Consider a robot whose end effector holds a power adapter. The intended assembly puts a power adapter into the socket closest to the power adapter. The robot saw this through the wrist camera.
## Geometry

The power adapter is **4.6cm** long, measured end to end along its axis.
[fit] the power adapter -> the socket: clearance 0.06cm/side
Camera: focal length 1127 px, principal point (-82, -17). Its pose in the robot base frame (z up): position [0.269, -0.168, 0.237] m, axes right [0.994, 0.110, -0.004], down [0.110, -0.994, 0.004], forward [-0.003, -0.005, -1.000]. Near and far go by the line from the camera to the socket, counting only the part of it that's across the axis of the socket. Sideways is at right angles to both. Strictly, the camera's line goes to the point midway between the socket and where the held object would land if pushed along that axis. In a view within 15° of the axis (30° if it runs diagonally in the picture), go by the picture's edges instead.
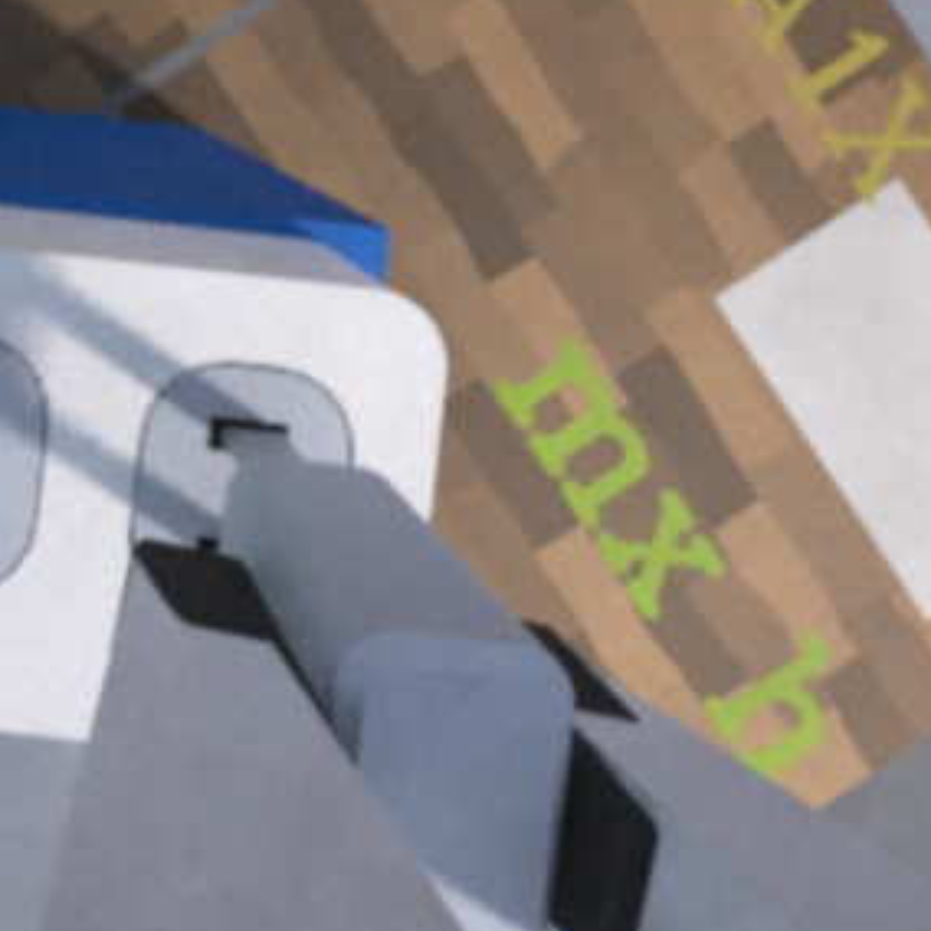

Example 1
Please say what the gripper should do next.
It's lined up and straight, so push it straight in.
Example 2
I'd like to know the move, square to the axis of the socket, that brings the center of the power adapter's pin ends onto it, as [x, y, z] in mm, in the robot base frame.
[-0.1, -0.4, 0.0]
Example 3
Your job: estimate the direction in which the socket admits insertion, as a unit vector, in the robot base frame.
[0.00, 0.00, -1.00]
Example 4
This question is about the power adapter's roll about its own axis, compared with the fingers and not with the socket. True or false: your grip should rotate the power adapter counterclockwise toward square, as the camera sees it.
False
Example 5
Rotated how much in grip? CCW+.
+6°
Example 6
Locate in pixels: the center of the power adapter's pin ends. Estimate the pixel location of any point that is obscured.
(244, 496)
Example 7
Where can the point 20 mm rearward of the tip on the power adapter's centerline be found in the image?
(310, 602)
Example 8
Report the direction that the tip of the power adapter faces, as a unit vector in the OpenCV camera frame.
[0.00, 0.00, 1.00]
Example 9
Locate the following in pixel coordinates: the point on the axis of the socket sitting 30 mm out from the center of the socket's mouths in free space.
(349, 672)
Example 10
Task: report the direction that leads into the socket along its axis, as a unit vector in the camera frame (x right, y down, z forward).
[0.00, 0.00, 1.00]
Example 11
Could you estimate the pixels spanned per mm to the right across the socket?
9.5
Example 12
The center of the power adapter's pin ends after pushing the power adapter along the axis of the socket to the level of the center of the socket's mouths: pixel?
(242, 492)
